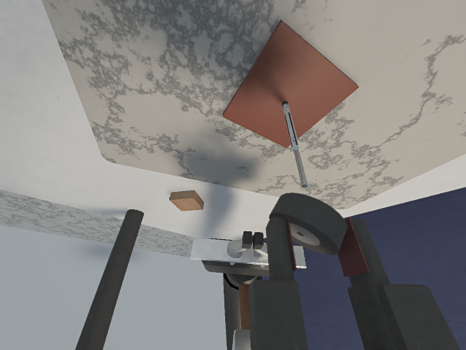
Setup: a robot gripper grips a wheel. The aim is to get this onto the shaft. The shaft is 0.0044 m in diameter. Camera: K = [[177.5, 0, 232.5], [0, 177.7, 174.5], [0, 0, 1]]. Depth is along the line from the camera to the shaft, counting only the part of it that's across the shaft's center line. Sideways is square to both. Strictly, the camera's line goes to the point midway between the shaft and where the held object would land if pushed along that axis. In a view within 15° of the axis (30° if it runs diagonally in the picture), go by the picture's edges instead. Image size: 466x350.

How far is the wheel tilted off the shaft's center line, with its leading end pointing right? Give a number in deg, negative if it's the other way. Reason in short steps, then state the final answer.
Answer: Leading end at (309, 212)
10 mm back along its center line: (303, 225)
If it were straight, that would be at (313, 228)
The difference has a component of 9.0 px left
At about 1.71 px/mm, that's 9.0 / 1.71 = 5.3 mm
Its rear end leans asin(5.3 / 10) = 32° that way, so its leading end points right
=> 32
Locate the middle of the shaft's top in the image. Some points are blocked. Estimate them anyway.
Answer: (305, 186)
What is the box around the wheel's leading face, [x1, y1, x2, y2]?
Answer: [279, 191, 347, 232]
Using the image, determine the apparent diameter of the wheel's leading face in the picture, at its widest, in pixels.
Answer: 74
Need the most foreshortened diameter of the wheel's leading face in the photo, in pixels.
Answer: 29
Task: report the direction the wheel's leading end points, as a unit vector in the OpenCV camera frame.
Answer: [0.55, -0.74, 0.39]
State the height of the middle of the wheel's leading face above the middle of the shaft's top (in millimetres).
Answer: 19.1
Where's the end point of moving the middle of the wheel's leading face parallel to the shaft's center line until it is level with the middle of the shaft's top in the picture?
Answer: (303, 187)
